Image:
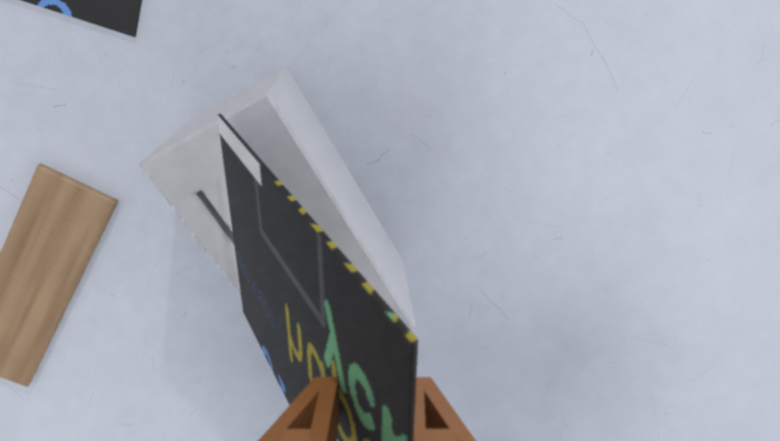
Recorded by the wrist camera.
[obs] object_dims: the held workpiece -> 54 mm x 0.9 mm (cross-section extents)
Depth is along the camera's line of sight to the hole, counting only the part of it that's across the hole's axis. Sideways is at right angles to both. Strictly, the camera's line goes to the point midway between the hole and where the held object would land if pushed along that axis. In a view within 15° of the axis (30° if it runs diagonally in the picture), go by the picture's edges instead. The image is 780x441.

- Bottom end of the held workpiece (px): [232, 221]
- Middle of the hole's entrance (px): [260, 276]
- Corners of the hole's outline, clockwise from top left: [196, 196], [202, 192], [315, 347], [310, 350]
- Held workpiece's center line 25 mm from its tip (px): [263, 271]
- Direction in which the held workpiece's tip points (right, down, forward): [-0.50, -0.41, 0.76]
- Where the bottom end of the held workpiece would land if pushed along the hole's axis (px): [236, 212]
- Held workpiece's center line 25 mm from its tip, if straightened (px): [209, 269]

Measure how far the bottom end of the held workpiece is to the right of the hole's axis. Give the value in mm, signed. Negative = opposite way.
-11.1

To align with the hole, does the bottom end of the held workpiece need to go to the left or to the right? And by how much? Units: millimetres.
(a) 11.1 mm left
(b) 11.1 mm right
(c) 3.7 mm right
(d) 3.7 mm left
b

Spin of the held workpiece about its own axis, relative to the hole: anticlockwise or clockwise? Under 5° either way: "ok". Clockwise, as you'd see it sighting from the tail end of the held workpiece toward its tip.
Clockwise

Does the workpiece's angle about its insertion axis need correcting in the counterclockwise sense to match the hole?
Yes.

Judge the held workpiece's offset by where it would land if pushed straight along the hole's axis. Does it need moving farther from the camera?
Yes.

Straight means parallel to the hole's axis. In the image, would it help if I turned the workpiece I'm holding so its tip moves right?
Yes
